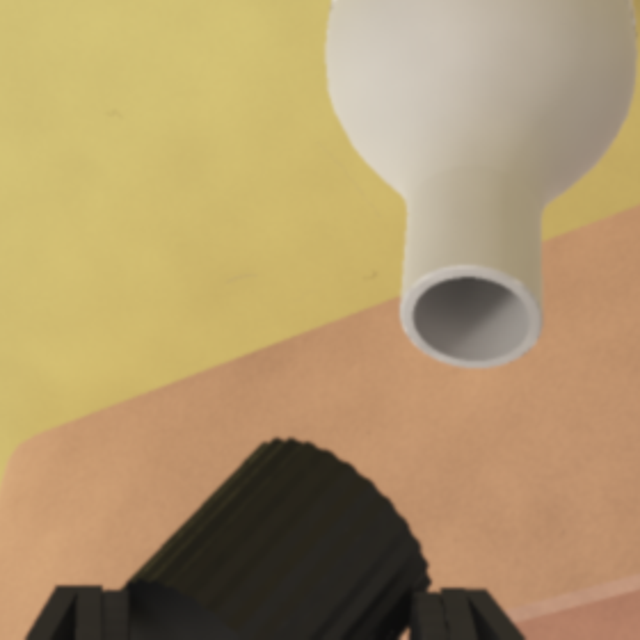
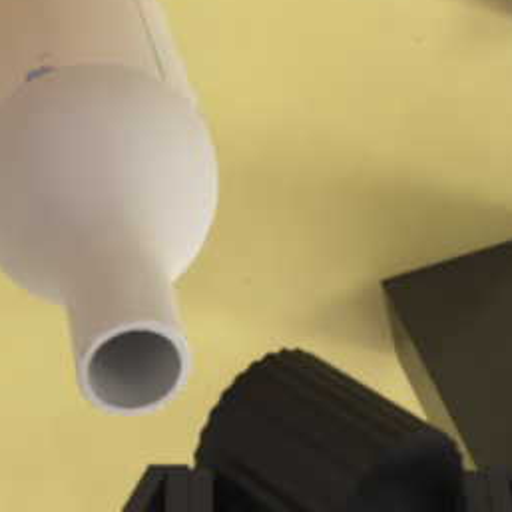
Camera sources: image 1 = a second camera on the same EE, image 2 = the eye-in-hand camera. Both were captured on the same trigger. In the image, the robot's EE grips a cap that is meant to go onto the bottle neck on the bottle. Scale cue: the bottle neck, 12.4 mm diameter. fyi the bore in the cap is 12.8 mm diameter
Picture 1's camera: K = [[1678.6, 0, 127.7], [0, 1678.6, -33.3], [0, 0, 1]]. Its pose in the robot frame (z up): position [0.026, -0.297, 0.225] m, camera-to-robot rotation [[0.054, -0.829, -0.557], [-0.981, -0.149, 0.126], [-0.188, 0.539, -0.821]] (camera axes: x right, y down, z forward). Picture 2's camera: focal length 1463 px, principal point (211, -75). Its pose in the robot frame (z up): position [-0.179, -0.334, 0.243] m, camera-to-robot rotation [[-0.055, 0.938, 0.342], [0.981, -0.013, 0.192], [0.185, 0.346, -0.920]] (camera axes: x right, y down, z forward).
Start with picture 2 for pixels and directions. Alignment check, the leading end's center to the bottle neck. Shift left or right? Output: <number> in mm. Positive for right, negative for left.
-10.7
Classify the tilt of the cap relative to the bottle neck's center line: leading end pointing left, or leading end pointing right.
left
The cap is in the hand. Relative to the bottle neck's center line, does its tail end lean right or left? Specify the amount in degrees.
31° right
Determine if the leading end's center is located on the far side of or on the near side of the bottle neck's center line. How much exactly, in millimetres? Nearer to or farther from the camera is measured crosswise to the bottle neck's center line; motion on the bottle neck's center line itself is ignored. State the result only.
3.6 mm to the near side
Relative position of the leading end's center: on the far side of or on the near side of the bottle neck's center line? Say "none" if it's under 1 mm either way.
near side
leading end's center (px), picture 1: (337, 528)
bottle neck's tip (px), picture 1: (471, 319)
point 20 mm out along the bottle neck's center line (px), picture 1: (465, 501)
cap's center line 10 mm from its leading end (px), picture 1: (262, 613)
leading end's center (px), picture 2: (263, 438)
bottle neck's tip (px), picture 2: (134, 369)
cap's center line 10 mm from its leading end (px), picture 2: (340, 490)
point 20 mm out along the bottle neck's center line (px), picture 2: (163, 502)
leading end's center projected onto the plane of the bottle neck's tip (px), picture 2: (223, 314)
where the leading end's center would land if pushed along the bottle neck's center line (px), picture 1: (356, 351)
